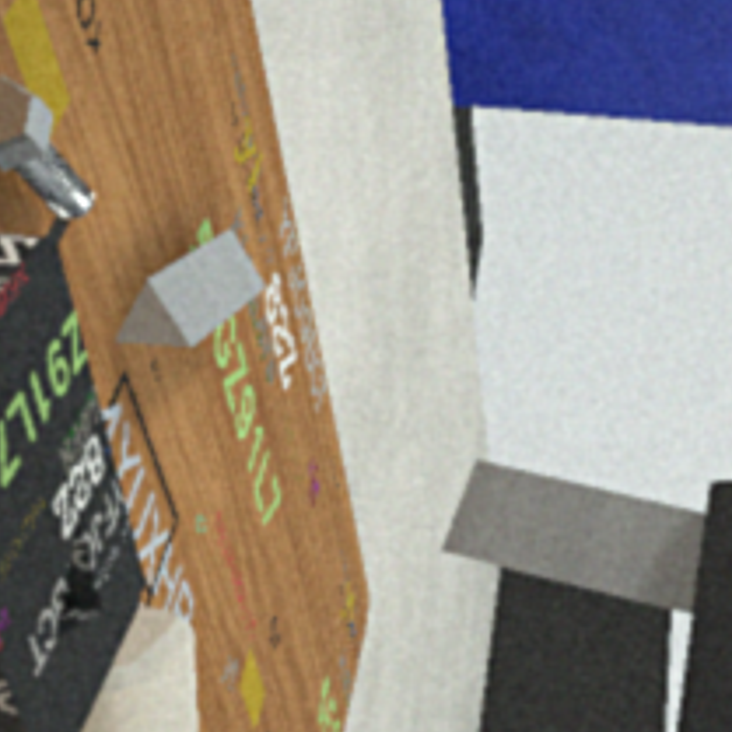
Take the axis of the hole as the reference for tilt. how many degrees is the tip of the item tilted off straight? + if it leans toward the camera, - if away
-15.5°
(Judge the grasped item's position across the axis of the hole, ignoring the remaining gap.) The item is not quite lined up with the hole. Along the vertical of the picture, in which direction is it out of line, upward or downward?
Upward
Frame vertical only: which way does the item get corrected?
Toward the bottom
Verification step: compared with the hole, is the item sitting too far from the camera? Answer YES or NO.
YES
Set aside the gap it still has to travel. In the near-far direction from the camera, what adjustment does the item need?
Move it nearer the camera.
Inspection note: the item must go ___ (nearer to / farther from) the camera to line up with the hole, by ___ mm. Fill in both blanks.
Nearer to, 4.1 mm
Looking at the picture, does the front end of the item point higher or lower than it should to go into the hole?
higher
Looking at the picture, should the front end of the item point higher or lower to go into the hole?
lower
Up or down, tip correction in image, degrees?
Down 10.2°
